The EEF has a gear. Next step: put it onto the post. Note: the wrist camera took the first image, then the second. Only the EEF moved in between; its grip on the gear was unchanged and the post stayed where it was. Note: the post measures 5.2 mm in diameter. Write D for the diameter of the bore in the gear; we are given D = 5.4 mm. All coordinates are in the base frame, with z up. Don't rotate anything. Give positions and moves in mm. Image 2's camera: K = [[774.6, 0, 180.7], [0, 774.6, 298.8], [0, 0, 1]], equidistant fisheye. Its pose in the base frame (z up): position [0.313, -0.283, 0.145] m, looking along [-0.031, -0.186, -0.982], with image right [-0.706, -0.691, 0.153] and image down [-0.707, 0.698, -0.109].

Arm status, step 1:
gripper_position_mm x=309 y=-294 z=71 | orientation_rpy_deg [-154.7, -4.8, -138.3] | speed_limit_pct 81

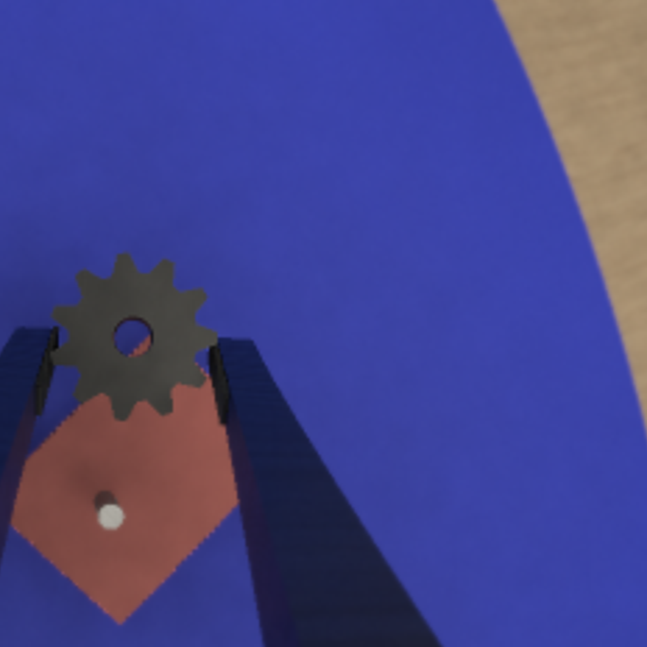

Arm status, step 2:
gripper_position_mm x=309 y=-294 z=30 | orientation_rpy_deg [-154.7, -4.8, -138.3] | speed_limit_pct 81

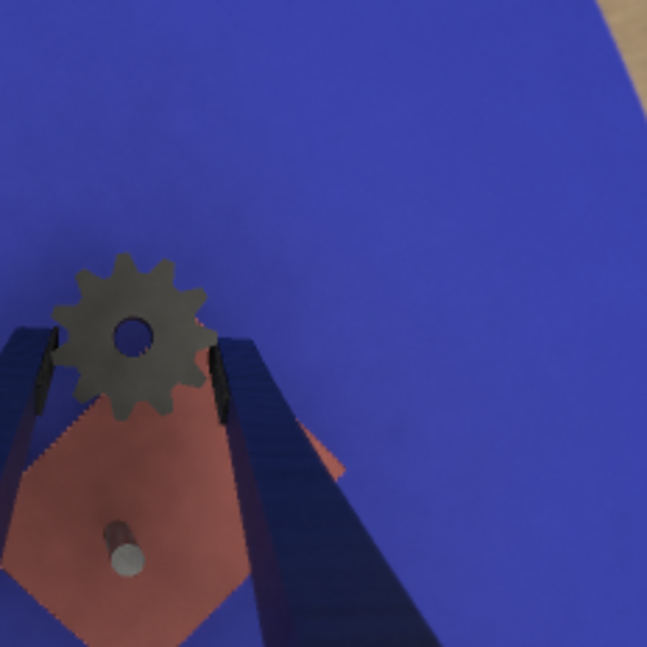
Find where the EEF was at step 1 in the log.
x=309 y=-294 z=71

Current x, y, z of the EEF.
x=309 y=-294 z=30

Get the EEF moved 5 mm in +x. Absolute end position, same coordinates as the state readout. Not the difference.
x=314 y=-294 z=30
